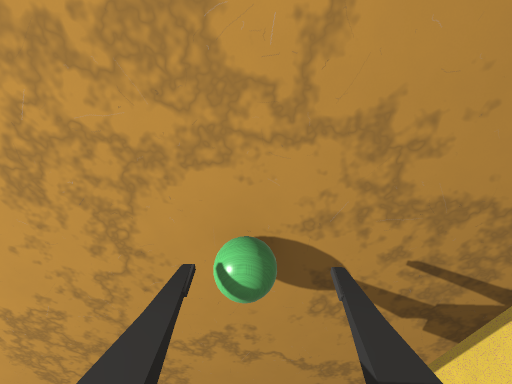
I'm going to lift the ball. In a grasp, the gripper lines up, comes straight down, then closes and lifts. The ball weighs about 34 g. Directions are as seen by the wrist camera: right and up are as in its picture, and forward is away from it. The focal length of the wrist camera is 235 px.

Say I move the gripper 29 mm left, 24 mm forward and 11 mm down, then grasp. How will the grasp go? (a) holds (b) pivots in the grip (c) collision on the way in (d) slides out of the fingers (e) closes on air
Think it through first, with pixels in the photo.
Open fingertips: (165, 271) and (281, 273)
Their height above the table: 27 mm
Way in: clear.
The fingers overlap it by 21 mm from their tips.
Width at the pads: 46 mm
Once gripped, the pads press on it about 10° from head-on.
Weight: about 34 g
Center of mass: (245, 268), 2 mm horizontally from the middle of where it's gripped
The pads can hold that.
Answer: a

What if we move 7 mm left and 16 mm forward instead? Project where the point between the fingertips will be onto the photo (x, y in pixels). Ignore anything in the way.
(251, 260)

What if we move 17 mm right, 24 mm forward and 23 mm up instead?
(285, 226)
